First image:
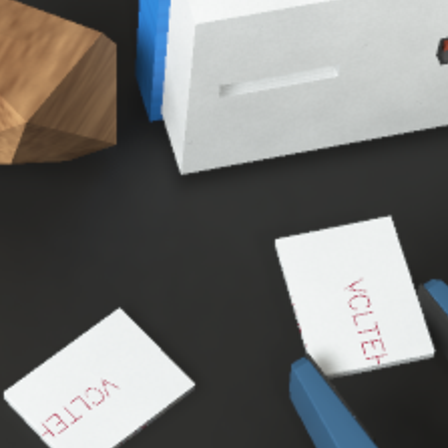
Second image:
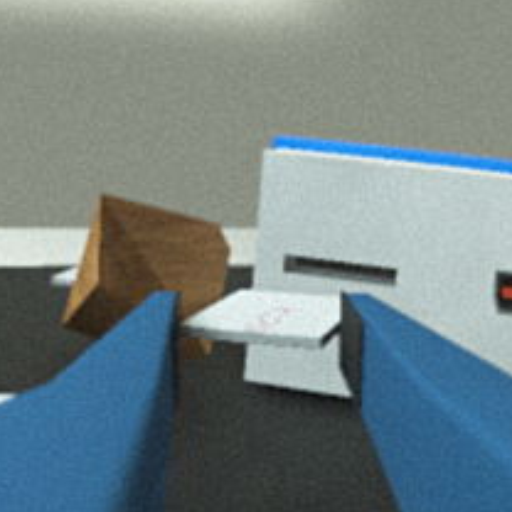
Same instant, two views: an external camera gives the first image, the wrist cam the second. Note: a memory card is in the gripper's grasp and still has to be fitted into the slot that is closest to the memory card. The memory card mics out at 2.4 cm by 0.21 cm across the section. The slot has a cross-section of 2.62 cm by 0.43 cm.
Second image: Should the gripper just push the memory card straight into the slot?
Not yet. Twist the memory card 4° clockwise, as seen from its back end. Then push it straight in.
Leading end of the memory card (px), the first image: (332, 229)
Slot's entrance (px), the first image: (279, 81)
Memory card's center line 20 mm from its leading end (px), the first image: (358, 314)
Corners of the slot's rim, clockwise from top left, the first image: (220, 85), (340, 64), (337, 76), (218, 98)
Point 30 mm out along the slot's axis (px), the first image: (320, 196)
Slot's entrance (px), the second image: (339, 270)
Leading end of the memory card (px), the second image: (301, 299)
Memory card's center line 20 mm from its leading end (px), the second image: (270, 321)
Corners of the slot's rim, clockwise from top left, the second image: (284, 253), (397, 268), (395, 287), (282, 272)
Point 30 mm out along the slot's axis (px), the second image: (309, 291)
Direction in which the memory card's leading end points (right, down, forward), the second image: [0.35, -0.20, 0.91]
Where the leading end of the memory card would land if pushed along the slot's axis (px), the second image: (340, 271)
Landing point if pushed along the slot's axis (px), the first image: (280, 81)
